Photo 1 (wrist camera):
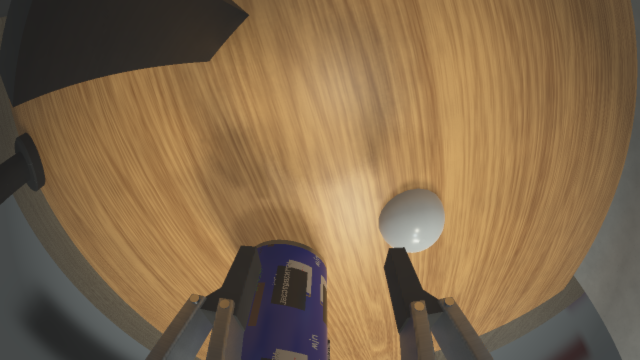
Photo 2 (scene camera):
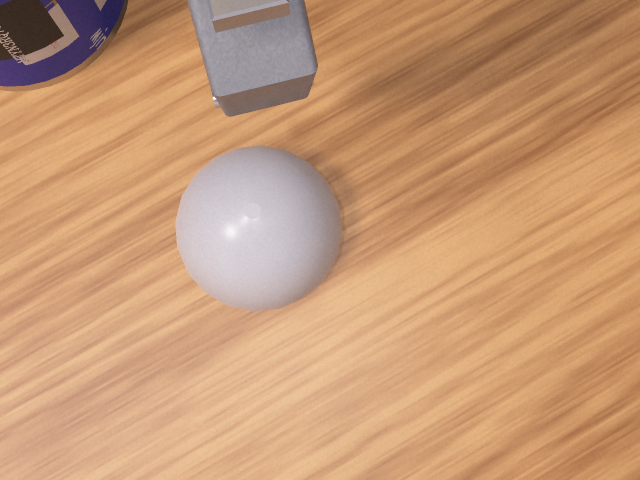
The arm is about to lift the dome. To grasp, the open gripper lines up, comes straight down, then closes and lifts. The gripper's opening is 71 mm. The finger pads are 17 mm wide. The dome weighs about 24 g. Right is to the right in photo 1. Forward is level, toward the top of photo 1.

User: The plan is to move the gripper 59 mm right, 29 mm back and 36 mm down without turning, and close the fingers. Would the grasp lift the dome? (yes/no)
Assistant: no

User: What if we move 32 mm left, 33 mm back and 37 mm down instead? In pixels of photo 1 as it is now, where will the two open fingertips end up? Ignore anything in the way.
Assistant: (237, 248) and (327, 252)

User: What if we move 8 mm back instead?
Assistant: (261, 266) and (383, 267)

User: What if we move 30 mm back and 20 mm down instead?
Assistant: (272, 264) and (372, 265)

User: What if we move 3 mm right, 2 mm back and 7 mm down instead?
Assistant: (266, 251) and (387, 251)

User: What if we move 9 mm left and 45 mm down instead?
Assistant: (261, 210) and (361, 211)
